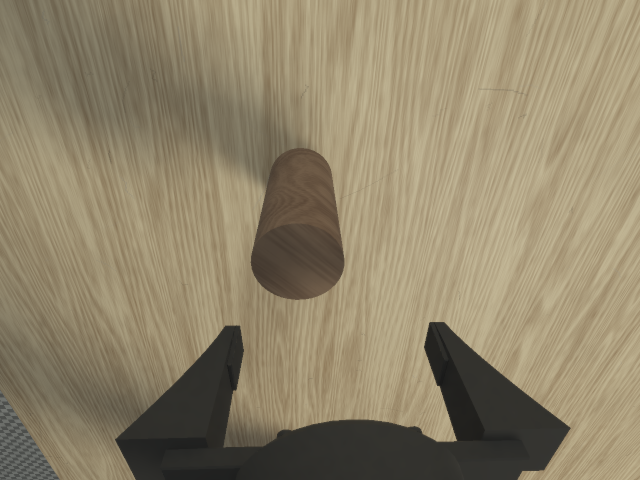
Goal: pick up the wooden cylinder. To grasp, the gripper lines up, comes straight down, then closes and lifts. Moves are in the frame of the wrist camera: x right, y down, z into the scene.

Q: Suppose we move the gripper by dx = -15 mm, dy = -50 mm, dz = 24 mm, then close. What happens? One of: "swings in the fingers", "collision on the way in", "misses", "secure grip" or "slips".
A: secure grip

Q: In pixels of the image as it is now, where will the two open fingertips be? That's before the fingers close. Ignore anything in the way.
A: [221, 222] and [381, 220]

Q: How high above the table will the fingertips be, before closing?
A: 59 mm
